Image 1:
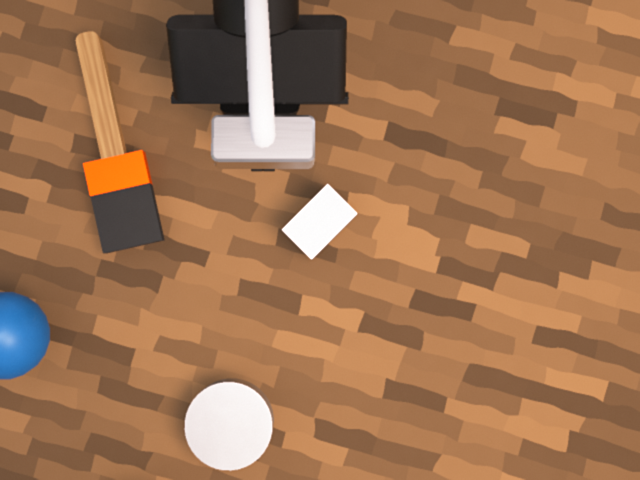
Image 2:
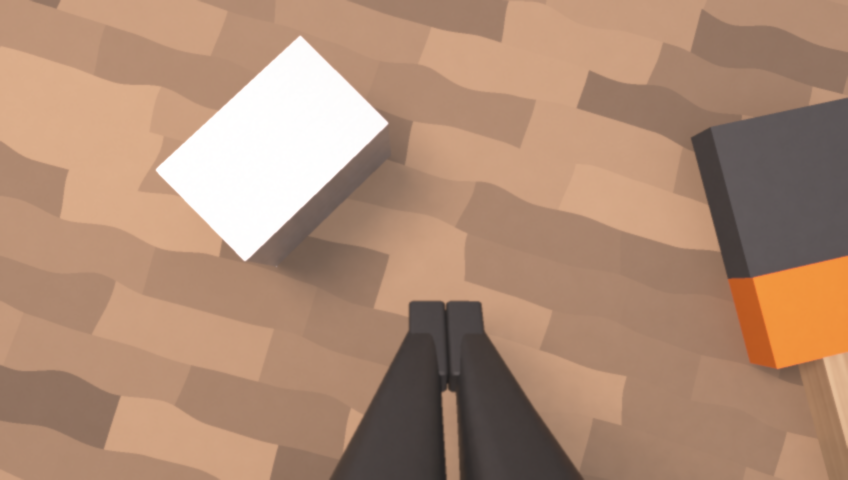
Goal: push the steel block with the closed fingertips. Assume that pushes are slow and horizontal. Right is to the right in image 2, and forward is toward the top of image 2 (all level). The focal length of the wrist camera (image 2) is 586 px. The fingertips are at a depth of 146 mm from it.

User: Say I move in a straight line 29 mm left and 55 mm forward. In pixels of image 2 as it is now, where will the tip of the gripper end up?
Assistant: [330, 94]

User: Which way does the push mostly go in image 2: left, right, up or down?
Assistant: up

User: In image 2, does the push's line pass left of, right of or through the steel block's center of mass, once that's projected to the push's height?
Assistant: Right of it

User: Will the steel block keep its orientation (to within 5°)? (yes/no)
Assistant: no

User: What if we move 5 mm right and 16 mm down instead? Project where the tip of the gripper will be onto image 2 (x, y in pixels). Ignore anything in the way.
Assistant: [457, 308]
